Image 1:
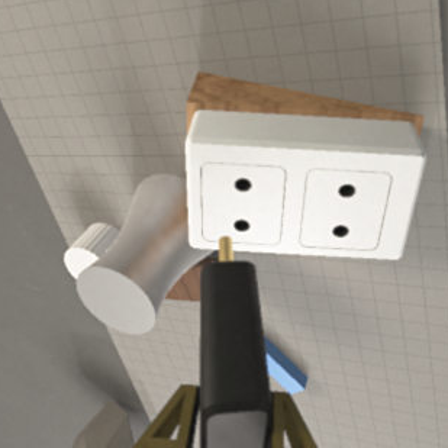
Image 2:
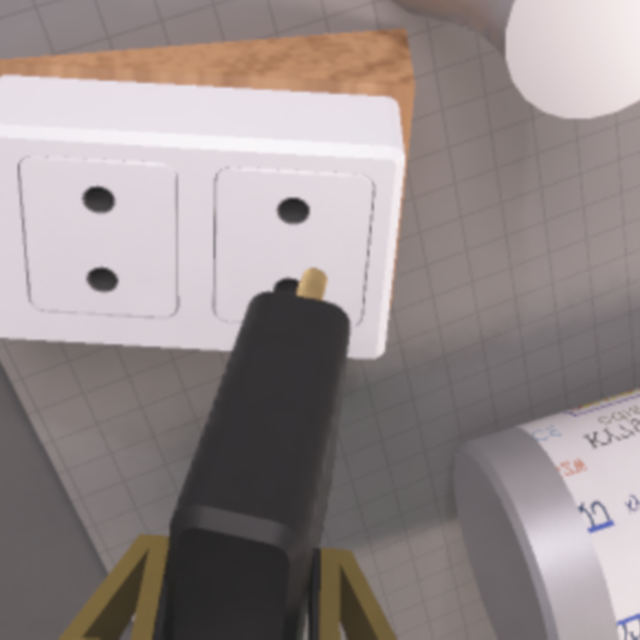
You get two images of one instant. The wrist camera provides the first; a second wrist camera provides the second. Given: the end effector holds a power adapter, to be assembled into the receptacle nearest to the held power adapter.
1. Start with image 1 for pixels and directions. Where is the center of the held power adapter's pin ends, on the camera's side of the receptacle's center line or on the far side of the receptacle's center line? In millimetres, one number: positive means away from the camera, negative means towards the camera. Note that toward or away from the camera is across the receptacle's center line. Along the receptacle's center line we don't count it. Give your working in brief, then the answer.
Image 1: tip at (224, 259), receptacle at (242, 205)
Image 2: tip at (310, 322), receptacle at (291, 251)
Let g be the gap along the axis, d the offset away from image 1's camera, and s the offset to the right in image 1
s ≈ -3.8 mm
In image 1 it looks 17.6 mm out along the axis: 0.66 g + 0.75 d + 0.01 s = 17.6
In image 2 it looks 11.4 mm out along the axis: 0.63 g - 0.77 d - 0.06 s = 11.4
Solving: g = 22.4 mm, d = 3.8 mm
Answer: 3.8

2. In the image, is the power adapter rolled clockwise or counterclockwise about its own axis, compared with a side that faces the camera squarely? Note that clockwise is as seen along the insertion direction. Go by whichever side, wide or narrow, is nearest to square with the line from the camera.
Clockwise
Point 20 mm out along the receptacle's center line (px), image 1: (237, 247)
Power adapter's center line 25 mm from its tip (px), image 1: (228, 330)
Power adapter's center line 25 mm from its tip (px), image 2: (280, 439)
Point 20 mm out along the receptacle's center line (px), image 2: (286, 327)
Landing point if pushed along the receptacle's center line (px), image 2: (313, 238)
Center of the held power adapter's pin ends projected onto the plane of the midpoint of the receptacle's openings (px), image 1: (231, 212)

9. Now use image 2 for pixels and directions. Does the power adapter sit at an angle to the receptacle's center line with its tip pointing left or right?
Right

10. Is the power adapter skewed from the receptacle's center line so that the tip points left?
No
